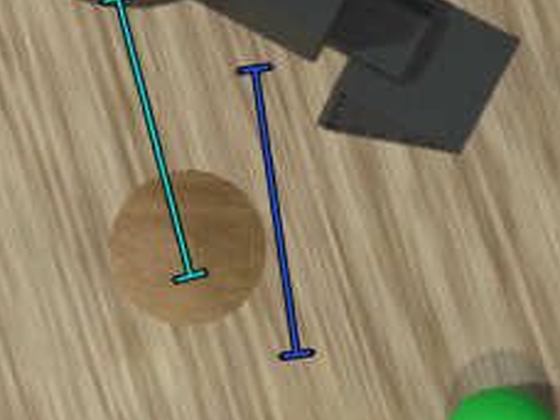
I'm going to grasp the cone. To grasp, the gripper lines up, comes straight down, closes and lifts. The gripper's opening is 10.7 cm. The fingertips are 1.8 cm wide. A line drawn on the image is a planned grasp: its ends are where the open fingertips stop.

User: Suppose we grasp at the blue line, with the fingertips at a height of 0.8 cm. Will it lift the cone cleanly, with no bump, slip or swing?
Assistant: No.
